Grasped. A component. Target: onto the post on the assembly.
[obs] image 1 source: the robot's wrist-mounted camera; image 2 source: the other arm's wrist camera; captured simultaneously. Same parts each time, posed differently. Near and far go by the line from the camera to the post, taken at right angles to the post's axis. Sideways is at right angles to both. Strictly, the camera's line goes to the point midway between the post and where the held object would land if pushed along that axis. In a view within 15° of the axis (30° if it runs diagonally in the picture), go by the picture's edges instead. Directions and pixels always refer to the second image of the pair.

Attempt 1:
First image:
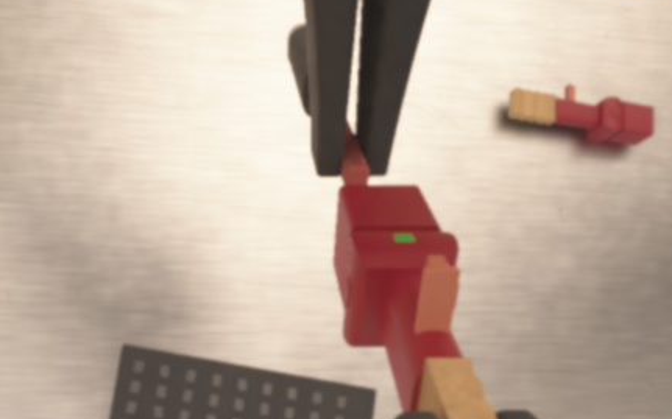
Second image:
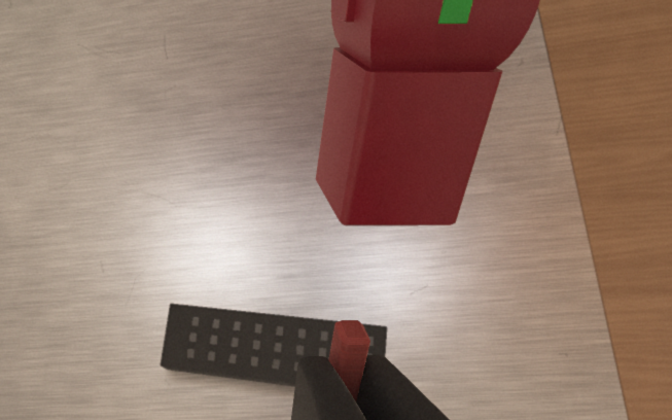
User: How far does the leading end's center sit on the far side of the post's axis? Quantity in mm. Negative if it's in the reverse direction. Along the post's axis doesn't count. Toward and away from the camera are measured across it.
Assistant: 0.0
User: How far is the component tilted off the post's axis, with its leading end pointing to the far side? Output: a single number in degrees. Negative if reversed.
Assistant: 0

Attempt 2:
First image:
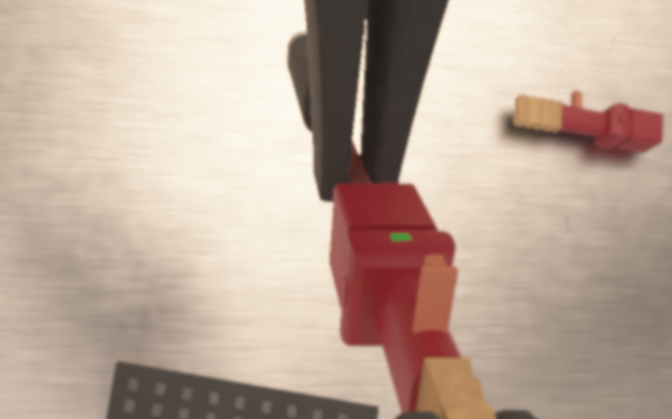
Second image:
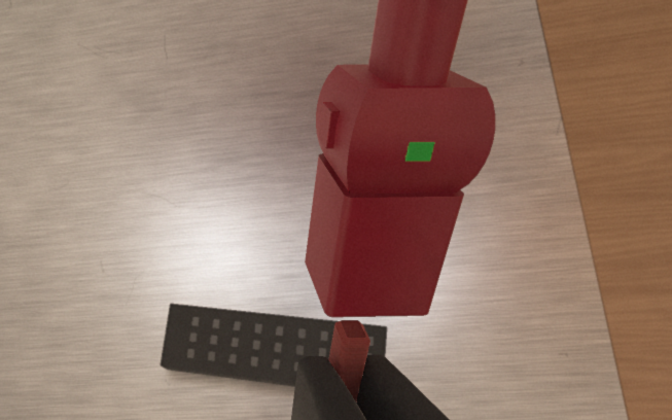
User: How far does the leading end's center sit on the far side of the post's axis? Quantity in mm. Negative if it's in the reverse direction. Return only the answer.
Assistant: 0.0
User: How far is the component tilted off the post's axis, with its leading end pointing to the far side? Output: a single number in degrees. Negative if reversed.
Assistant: 0

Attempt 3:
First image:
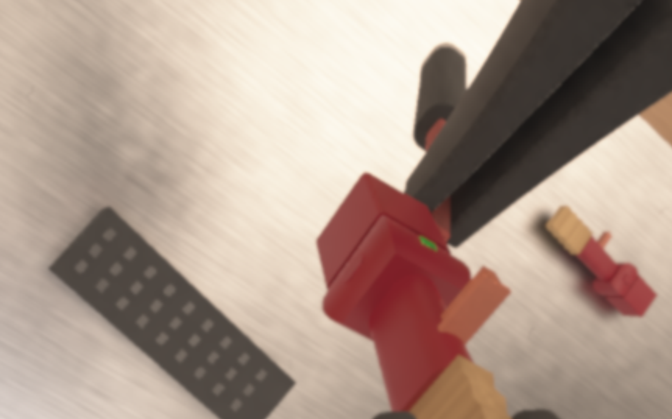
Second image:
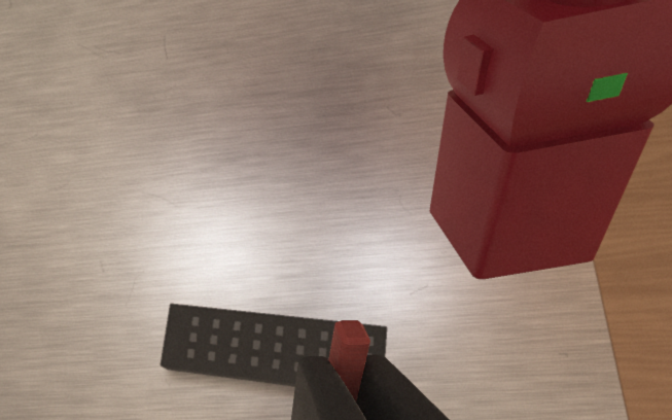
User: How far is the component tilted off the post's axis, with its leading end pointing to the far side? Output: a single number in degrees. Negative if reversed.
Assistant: 13

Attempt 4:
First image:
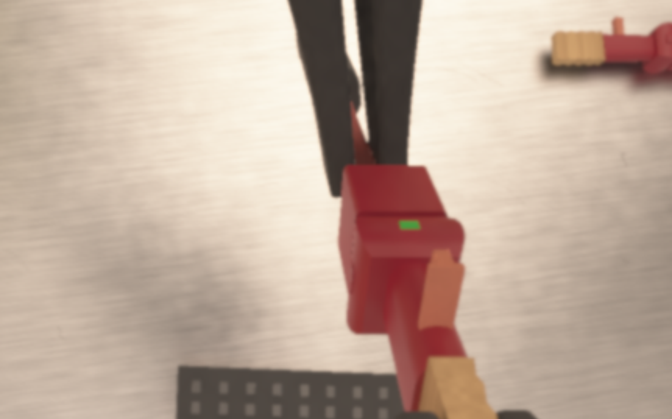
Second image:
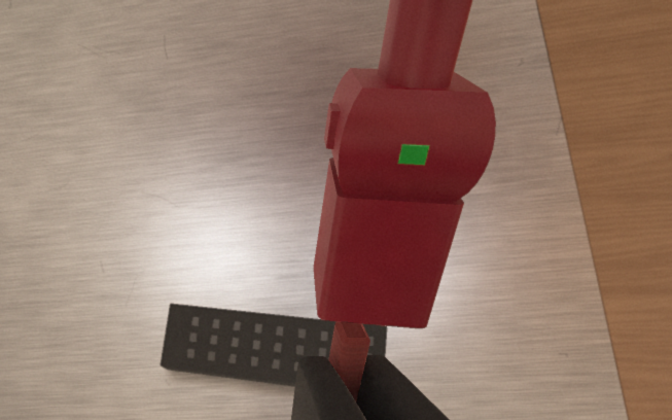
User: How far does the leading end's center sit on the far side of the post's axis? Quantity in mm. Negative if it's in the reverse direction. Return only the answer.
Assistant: -2.0
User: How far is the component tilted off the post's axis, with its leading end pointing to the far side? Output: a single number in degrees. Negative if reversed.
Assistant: -2

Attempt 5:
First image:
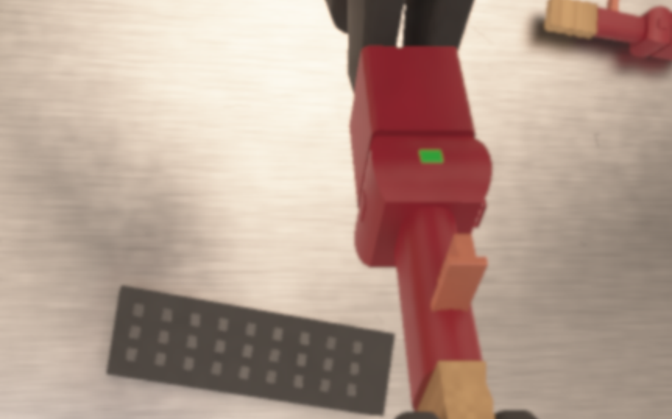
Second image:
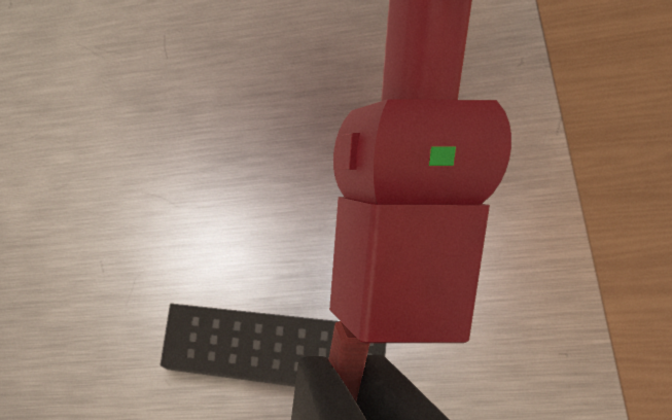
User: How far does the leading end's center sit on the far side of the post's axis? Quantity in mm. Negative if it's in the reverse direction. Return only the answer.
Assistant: -4.5
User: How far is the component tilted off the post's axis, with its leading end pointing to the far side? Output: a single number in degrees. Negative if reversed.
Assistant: -18
